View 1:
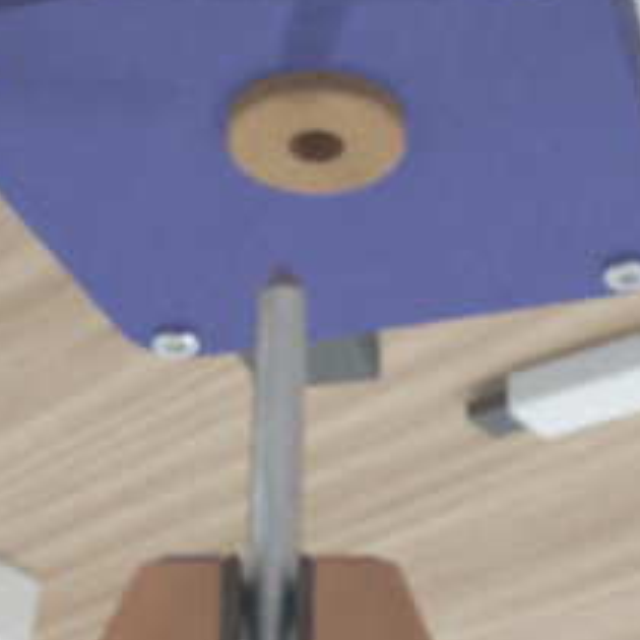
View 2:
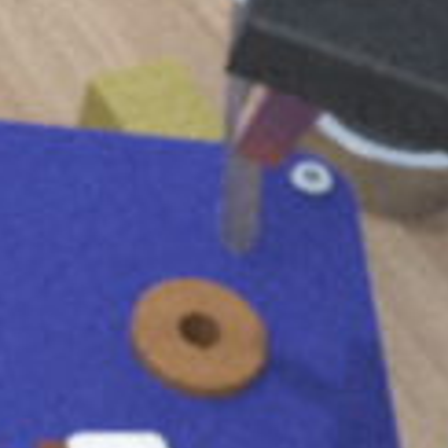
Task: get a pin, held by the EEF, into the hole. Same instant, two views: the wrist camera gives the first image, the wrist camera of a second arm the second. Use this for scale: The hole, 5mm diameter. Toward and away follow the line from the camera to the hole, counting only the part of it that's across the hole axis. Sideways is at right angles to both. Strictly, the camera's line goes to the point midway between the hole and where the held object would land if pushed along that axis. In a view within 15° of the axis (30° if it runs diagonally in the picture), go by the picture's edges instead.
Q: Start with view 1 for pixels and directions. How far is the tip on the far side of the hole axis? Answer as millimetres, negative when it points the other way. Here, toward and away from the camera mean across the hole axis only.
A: -0.6

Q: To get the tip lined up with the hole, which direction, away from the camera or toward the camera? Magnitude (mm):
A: 0.6 mm away

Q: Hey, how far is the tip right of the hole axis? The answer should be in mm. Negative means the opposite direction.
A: -2.3

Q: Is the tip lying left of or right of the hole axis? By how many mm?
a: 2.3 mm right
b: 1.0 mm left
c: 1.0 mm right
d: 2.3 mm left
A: d

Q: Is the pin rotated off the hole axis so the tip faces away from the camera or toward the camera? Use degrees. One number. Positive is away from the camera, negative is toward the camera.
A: -11

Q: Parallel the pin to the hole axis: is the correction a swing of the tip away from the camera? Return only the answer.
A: yes

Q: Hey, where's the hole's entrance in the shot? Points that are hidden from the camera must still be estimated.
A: (316, 146)

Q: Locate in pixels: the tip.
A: (283, 265)

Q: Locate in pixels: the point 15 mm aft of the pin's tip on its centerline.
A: (277, 455)

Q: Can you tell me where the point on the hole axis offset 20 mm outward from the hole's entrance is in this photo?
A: (310, 359)

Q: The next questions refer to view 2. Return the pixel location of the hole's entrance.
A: (200, 330)

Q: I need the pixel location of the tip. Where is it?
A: (235, 252)

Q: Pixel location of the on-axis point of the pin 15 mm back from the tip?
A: (241, 157)

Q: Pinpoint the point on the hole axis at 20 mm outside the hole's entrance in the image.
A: (242, 221)

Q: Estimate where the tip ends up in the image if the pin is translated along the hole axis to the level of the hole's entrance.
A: (210, 317)

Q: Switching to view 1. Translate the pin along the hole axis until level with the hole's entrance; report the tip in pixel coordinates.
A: (288, 141)
